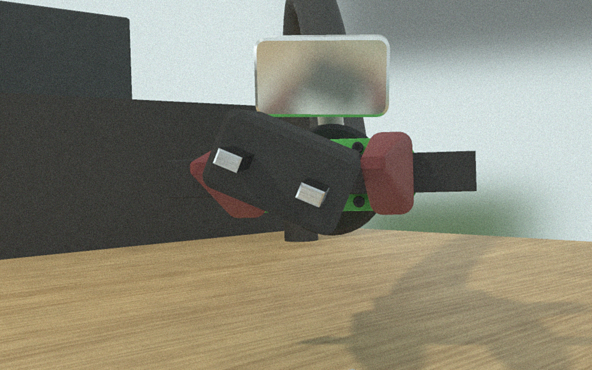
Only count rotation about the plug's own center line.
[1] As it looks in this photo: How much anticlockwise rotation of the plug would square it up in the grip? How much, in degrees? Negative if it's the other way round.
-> 24
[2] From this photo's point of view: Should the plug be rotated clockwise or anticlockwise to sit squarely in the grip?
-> anticlockwise
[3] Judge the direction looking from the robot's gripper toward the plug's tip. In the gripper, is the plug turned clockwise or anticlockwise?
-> anticlockwise
